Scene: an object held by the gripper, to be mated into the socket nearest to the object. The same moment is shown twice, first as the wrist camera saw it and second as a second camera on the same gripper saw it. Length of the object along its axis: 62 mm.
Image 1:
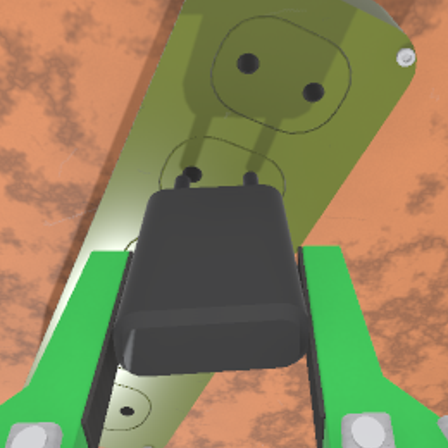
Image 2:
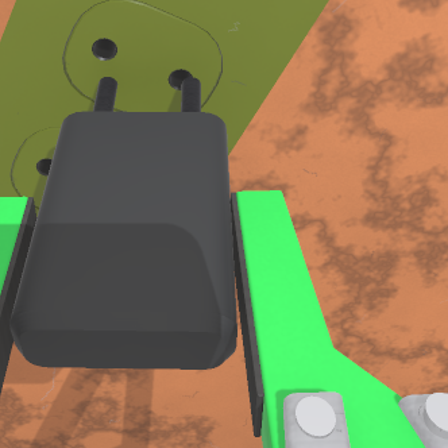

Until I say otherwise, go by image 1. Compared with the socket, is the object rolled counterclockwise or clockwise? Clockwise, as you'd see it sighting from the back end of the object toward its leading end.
counterclockwise
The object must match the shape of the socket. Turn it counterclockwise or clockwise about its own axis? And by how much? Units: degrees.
26° clockwise
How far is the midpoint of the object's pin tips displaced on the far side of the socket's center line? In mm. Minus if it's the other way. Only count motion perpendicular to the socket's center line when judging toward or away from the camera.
-3.6
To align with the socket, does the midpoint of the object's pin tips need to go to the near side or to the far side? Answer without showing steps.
far side
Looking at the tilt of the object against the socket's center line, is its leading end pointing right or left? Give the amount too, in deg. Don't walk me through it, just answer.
2° left
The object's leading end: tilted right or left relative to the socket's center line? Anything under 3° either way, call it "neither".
neither
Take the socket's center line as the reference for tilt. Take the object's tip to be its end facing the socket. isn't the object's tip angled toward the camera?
no
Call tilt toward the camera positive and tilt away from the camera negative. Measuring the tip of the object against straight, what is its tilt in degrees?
-7°
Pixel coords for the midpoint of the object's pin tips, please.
(216, 179)
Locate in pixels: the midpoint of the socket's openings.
(222, 186)
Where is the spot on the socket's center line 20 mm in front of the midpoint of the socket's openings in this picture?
(219, 232)
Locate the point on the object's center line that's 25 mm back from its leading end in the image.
(215, 228)
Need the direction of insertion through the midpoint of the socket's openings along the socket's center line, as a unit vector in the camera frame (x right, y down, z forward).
[-0.02, -0.47, 0.88]
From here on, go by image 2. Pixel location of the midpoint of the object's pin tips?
(149, 82)
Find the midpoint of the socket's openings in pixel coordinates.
(143, 64)
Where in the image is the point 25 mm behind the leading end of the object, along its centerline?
(141, 164)
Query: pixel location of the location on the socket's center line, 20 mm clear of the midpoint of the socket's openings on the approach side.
(139, 115)
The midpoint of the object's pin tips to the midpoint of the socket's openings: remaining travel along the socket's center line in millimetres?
1.8 mm
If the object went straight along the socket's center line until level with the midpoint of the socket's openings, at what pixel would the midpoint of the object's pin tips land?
(150, 78)
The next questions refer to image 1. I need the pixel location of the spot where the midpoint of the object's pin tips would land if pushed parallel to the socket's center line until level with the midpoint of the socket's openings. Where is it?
(217, 175)
